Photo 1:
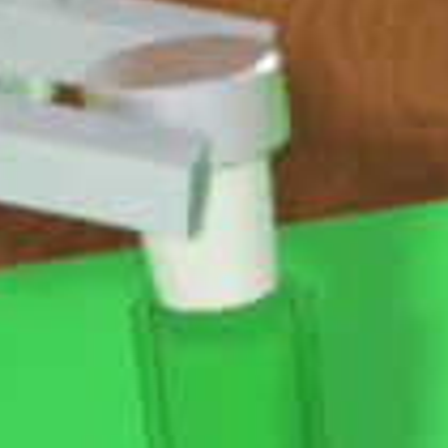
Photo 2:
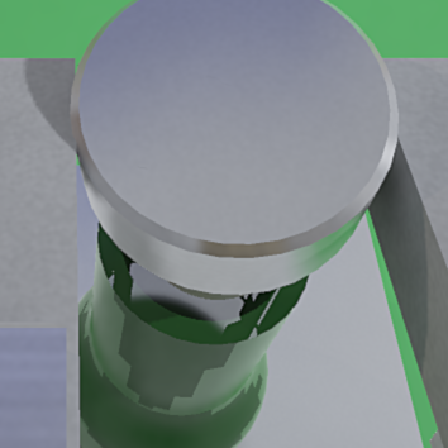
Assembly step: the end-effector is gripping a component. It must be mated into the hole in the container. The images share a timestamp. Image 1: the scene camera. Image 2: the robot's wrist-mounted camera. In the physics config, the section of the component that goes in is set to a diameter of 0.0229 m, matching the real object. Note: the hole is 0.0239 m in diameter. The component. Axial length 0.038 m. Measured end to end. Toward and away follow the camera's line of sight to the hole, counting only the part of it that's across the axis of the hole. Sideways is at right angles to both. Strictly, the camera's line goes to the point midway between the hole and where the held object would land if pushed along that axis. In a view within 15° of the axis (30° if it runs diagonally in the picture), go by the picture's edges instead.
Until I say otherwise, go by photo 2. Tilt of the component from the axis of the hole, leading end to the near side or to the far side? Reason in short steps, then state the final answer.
If it were straight, the component would be seen about 27° from end-on
It's seen about 20° from end-on
Its tail end leans 27 - 20 = 7° to the near side, so its leading end points to the far side
So: far side

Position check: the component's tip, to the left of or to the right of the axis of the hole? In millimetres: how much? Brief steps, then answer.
Leading end at (213, 229), hole at (203, 238)
Gap along the axis ≈ 3.2 mm
Pushed straight in, it lands at (210, 238)
Its miss has a component of 6.3 px right
Scale that way ≈ 7.2 px/mm
Offset = 6.3 / 7.2 = 0.9 mm
So: 0.9 mm right

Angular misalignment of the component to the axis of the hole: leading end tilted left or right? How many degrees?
4° right
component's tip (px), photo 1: (218, 289)
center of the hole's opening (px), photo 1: (222, 304)
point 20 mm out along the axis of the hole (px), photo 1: (209, 193)
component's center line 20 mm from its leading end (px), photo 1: (198, 172)
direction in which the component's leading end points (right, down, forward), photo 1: [0.09, 0.88, 0.47]
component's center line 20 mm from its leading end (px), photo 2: (220, 171)
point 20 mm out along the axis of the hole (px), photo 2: (226, 170)
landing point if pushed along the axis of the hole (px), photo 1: (220, 306)
